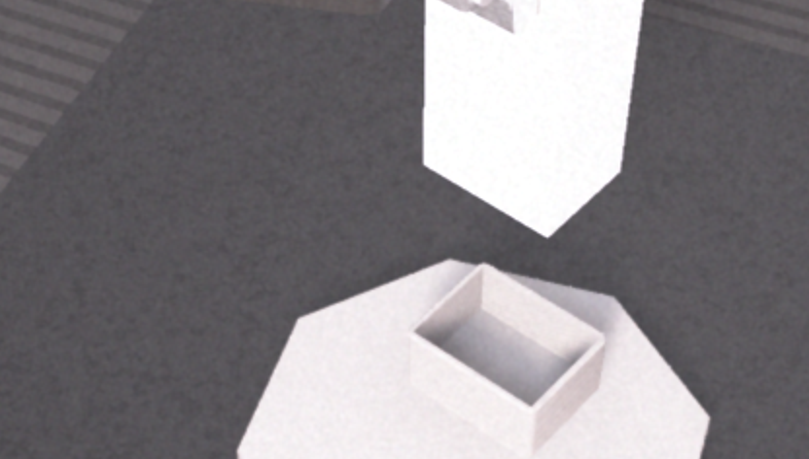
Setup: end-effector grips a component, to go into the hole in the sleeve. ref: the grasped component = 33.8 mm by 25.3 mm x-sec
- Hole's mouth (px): (506, 334)
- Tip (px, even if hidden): (521, 169)
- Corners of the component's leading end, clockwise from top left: (428, 165), (497, 107), (614, 173), (547, 235)
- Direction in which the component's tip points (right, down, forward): [0.03, 0.61, 0.79]
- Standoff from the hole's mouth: 59.1 mm
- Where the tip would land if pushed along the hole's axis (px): (508, 342)
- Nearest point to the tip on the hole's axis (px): (518, 161)
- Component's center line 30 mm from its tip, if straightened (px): (529, 64)

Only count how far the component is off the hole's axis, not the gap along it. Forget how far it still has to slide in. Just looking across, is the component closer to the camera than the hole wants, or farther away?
closer

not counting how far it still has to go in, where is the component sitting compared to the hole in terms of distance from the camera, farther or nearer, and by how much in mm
nearer, 2.6 mm

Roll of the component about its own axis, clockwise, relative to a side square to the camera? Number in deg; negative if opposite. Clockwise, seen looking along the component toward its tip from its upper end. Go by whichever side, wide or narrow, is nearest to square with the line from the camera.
35

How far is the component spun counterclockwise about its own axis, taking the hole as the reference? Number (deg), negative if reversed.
0
